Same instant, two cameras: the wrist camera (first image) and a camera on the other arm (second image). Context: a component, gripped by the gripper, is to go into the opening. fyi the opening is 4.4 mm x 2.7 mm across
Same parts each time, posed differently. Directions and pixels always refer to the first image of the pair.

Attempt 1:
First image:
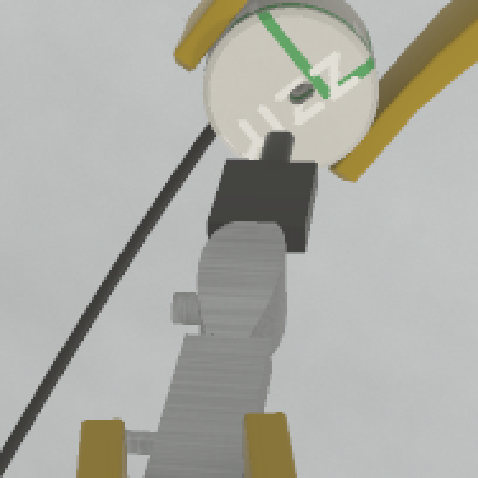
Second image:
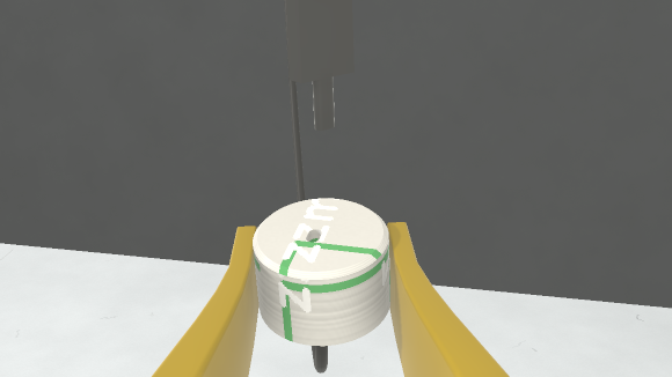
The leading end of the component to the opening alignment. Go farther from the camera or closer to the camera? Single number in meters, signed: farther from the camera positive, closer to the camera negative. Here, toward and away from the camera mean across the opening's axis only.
0.001
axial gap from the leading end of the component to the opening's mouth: 0.023 m

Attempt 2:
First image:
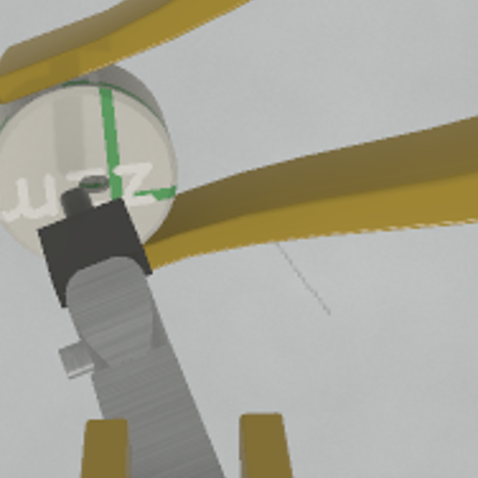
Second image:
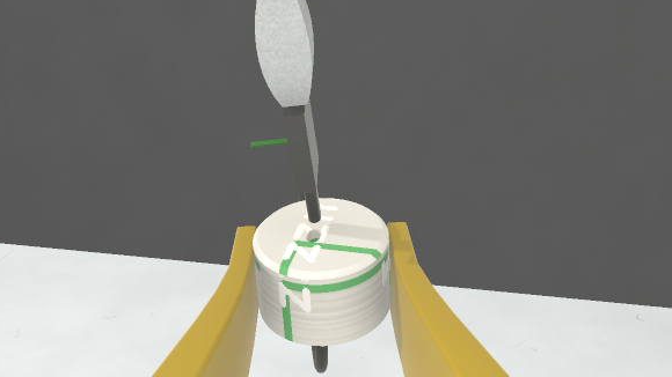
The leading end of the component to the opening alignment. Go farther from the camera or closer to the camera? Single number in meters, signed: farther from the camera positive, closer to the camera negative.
0.000
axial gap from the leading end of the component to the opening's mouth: 0.002 m
